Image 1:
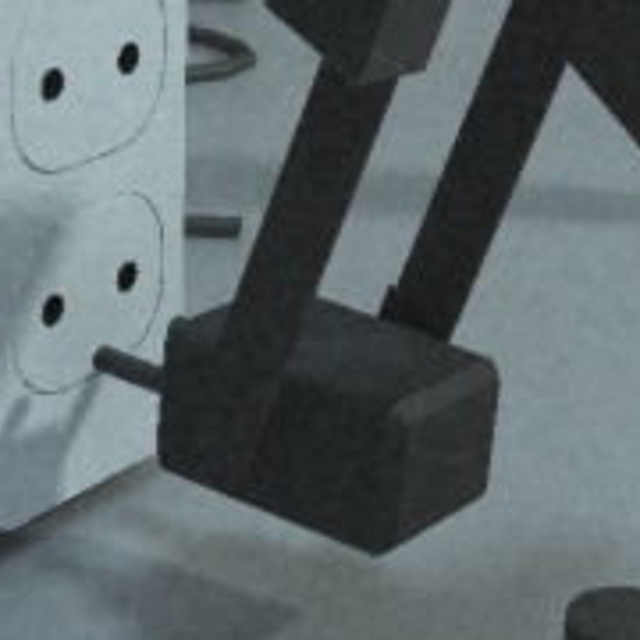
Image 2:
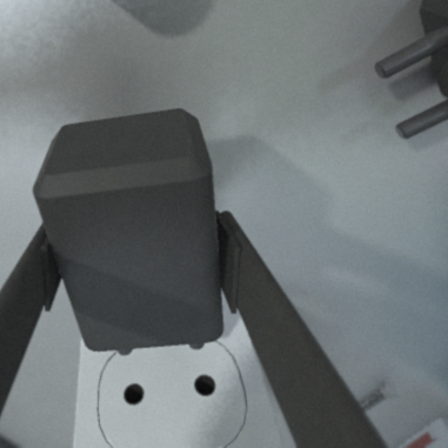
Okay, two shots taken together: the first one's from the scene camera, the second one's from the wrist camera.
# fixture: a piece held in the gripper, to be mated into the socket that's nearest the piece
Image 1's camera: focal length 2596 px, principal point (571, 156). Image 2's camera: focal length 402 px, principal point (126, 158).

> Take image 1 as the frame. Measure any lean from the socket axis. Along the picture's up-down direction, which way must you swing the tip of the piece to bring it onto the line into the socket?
Downward
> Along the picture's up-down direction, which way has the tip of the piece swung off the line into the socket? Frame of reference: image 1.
Upward
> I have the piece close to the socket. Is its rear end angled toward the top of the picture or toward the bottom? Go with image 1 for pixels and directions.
Bottom
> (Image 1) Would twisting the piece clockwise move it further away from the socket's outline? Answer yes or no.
Yes
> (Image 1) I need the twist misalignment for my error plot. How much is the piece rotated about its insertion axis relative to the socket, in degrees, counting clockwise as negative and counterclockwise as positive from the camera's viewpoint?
-2.5°
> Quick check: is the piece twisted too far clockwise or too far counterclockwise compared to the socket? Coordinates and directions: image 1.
clockwise
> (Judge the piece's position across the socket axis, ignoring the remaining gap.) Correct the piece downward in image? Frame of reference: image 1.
No
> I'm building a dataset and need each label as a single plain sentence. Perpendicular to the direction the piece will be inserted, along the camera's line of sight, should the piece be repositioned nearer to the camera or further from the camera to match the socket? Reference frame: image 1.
It should be repositioned nearer to the camera.
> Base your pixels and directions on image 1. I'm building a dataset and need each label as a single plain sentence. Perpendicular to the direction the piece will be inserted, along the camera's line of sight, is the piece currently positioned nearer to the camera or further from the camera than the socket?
It is positioned further from the camera.
